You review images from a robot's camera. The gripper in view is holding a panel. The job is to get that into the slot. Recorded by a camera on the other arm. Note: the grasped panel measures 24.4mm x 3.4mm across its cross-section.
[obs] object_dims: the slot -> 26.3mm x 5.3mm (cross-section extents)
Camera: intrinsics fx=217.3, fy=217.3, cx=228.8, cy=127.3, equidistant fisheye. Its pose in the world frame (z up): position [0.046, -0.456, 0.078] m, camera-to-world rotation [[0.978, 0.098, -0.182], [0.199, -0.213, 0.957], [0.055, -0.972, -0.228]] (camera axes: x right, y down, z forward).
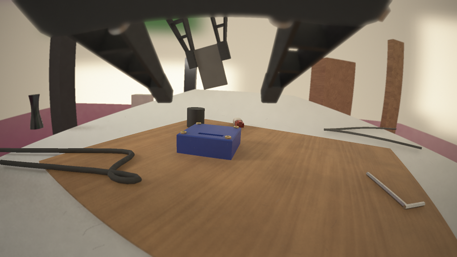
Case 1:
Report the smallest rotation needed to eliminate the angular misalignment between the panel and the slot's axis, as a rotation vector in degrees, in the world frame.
[-8, 15, 0]

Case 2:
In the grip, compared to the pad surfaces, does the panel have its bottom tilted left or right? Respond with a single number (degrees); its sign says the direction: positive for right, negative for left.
0

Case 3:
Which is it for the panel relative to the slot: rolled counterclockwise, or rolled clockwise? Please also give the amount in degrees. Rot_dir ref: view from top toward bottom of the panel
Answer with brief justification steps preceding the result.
Across its bottom, its midline runs from (204, 89) to (227, 84)
Matched to the slot, that would run from (204, 89) to (227, 84)
So it's rolled about 0°
Answer: 0°

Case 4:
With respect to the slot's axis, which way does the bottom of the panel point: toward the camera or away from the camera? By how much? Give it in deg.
Away, 4°

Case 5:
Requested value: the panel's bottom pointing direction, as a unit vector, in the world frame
[0.26, 0.14, -0.95]

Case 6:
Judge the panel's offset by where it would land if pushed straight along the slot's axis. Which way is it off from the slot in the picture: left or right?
Right

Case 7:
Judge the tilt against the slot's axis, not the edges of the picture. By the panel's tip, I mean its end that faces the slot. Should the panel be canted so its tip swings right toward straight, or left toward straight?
Left

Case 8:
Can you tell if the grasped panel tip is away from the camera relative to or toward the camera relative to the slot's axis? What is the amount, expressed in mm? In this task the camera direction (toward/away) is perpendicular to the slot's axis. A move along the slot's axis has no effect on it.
Can't tell exactly from this view: somewhere between 9.0 mm toward and 8.0 mm away. I'd look again from closer, or from another side.

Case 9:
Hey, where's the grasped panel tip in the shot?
(215, 87)

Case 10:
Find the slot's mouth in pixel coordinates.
(210, 134)

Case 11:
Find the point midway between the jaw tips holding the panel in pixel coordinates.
(210, 63)

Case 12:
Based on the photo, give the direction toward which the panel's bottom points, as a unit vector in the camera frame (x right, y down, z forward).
[0.24, 0.92, 0.31]

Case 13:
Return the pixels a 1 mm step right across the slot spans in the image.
1.0

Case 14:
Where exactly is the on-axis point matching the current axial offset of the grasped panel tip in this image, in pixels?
(212, 86)

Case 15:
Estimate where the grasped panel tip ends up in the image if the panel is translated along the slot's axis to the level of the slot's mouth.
(213, 134)

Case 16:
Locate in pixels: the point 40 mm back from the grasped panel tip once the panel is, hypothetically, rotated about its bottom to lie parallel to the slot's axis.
(217, 47)
